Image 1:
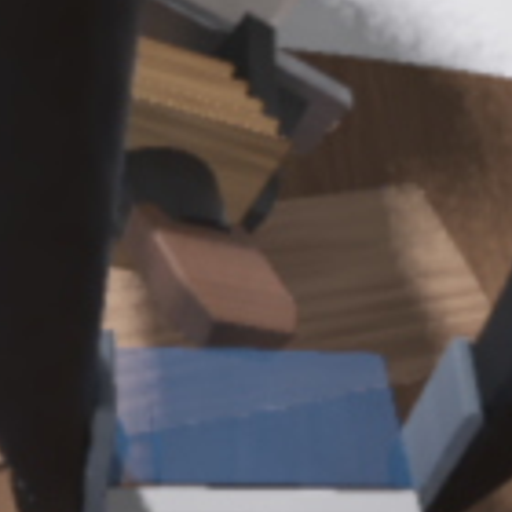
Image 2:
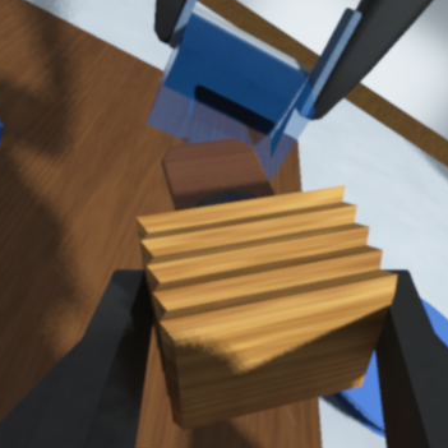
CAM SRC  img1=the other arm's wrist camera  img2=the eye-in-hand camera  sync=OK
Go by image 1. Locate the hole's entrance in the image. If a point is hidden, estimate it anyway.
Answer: (229, 413)

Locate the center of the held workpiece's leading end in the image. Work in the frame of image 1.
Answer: (246, 342)

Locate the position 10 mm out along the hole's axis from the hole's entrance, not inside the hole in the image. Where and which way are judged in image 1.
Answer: (220, 355)

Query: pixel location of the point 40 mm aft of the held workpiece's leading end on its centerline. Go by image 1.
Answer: (130, 158)

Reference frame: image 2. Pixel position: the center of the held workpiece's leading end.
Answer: (203, 152)

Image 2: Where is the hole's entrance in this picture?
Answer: (229, 118)

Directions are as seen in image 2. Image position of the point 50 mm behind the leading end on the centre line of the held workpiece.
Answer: (273, 342)

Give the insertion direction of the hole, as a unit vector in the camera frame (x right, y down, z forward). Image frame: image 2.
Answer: [0.00, -0.68, 0.73]

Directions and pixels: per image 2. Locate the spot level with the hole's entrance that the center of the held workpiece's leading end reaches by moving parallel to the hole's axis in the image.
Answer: (209, 118)

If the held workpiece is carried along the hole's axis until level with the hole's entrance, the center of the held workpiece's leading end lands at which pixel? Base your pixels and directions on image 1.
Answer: (261, 427)

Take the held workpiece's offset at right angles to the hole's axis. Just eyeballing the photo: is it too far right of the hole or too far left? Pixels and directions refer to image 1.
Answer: It's too far right.

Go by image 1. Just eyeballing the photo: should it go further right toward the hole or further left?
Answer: It should go further left.

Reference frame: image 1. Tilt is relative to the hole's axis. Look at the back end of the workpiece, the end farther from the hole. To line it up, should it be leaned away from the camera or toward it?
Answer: Away

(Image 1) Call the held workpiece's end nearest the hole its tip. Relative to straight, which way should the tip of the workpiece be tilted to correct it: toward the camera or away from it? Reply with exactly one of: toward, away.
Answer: toward

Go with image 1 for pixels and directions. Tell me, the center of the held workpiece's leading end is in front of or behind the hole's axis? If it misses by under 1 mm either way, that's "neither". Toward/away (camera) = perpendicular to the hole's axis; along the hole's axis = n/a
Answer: Behind

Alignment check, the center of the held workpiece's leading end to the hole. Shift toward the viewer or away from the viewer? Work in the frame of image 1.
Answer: Toward

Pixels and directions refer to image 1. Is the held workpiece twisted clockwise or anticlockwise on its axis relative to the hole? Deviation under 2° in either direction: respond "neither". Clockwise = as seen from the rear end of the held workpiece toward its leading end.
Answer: Anticlockwise

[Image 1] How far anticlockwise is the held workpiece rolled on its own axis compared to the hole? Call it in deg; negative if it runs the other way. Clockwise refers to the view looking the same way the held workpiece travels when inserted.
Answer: 26

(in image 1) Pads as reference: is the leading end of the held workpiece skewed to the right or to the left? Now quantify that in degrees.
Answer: Right, 17°

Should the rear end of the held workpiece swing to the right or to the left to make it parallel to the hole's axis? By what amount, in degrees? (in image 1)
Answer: Right, 17°

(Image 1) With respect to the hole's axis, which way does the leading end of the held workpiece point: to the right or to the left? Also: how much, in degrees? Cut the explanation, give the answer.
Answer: Right, 17°

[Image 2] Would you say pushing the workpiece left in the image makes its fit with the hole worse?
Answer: Yes

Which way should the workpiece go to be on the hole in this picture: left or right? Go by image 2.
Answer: right
